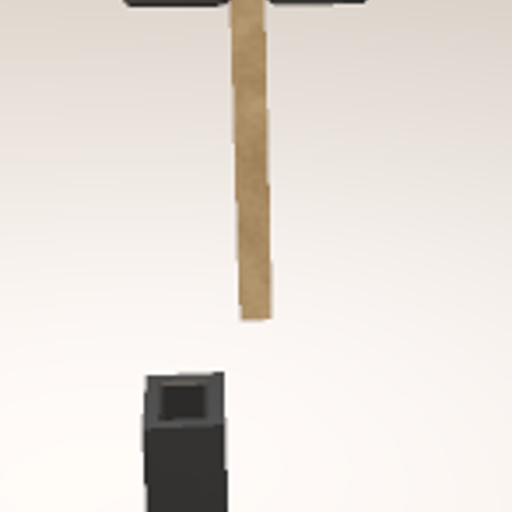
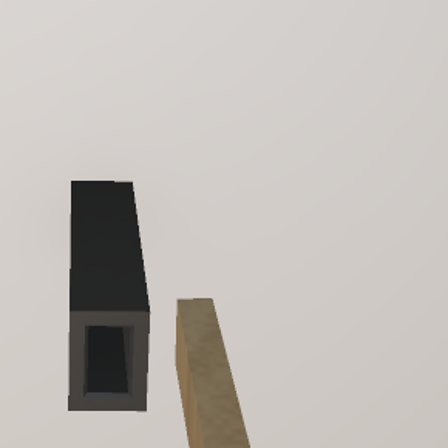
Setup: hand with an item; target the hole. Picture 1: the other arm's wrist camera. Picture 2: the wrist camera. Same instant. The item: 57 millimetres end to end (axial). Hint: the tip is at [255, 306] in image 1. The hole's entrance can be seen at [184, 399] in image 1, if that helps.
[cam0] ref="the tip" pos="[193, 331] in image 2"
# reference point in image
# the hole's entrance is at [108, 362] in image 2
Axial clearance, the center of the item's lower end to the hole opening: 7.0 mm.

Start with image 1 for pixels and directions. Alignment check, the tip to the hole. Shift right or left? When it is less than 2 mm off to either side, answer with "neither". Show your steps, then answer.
Tip at [255, 306], hole at [184, 399]
Gap along the axis ≈ 7.0 mm
Pushed straight in, it lands at [256, 361]
Its miss has a component of 73.8 px right
Scale that way ≈ 9.06 px/mm
Offset = 73.8 / 9.06 = 8.1 mm
Final answer: Left
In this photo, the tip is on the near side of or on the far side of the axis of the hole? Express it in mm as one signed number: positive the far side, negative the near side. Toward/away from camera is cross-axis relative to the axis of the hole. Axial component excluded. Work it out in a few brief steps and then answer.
Image 1: tip at [255, 306], hole at [184, 399]
Image 2: tip at [193, 331], hole at [108, 362]
Let g be the gap along the axis, d the offset away from image 1's camera, and s the offset to the right in image 1
s ≈ 8.1 mm
In image 1 it looks 10.0 mm out along the axis: 0.88 g + 0.47 d - 0.01 s = 10.0
In image 2 it looks -2.5 mm out along the axis: 0.56 g - 0.83 d + 0.05 s = -2.5
Solving: g = 7.0 mm, d = 8.3 mm
Final answer: 8.3
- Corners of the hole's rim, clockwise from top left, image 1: [164, 383], [205, 381], [204, 416], [162, 418]
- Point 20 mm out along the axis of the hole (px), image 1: [176, 232]
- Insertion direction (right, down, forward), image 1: [-0.04, 0.93, 0.35]
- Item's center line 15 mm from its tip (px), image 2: [214, 430]
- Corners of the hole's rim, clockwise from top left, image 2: [88, 328], [130, 328], [128, 395], [87, 394]
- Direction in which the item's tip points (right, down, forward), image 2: [-0.02, -0.26, 0.96]
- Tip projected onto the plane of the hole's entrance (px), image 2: [185, 294]
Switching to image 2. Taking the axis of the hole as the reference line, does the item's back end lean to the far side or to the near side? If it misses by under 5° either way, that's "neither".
neither
